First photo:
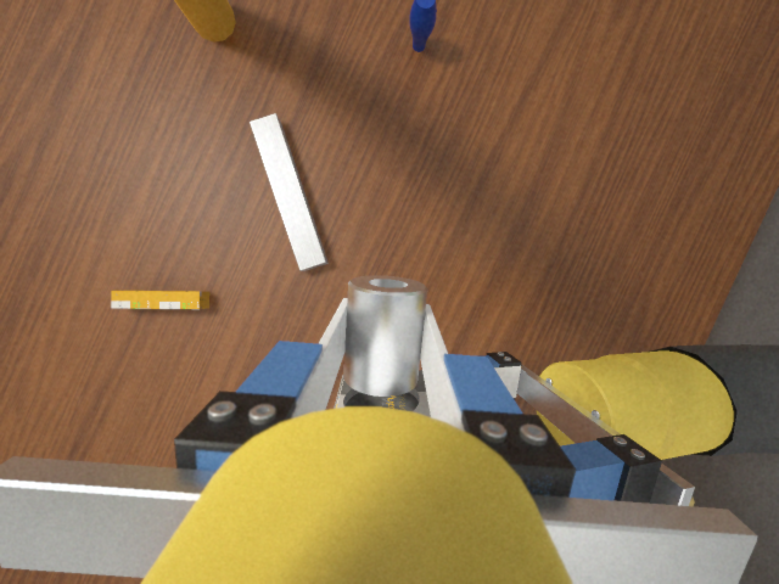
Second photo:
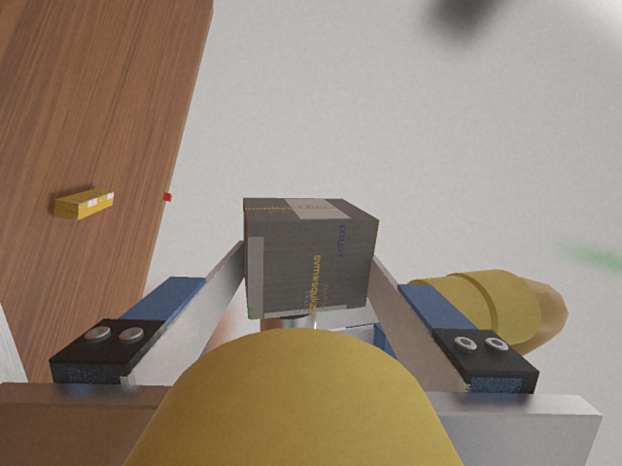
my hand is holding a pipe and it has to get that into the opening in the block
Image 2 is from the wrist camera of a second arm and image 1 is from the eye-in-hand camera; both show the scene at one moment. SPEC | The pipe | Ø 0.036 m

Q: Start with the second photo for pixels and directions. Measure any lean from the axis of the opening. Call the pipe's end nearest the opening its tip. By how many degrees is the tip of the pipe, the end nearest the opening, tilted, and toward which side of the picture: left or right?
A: 2° to the left

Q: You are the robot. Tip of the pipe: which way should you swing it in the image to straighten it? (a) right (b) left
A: a

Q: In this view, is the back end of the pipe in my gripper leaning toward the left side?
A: No

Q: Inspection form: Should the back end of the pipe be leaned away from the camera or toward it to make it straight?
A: The back end should be leaned 6° away from the camera.

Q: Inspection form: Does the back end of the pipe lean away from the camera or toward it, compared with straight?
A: The back end leans 6° toward the camera.

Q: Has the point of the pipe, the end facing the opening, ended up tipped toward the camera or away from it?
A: Away from it

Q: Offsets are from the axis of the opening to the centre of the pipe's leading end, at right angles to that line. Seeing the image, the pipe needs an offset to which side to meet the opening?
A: The right

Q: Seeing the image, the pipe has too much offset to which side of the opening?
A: The left
